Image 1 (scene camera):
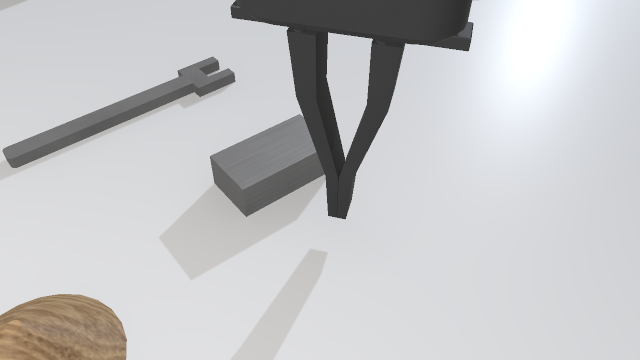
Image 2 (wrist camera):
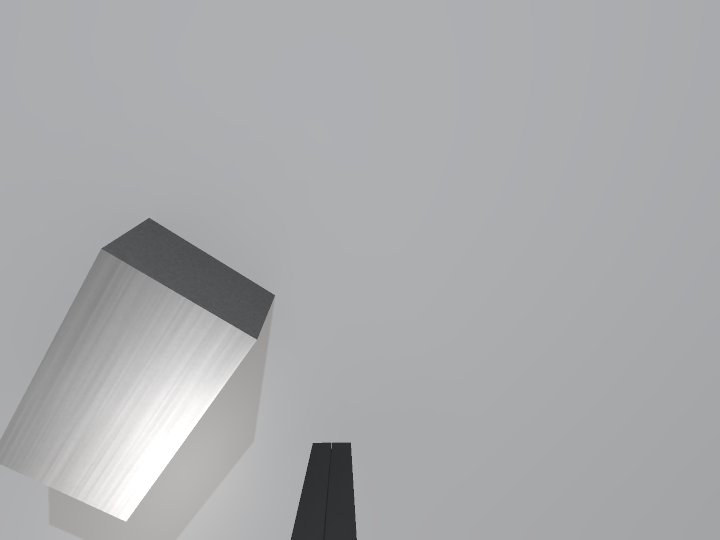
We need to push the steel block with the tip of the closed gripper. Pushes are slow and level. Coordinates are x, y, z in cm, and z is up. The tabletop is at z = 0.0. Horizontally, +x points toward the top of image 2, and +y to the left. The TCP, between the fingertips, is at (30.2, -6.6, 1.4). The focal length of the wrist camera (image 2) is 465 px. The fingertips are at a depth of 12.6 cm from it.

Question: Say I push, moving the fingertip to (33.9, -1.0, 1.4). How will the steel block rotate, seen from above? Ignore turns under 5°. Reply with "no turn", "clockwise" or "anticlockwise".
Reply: anticlockwise

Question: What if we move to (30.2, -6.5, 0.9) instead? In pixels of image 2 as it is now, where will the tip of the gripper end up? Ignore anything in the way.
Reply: (330, 452)
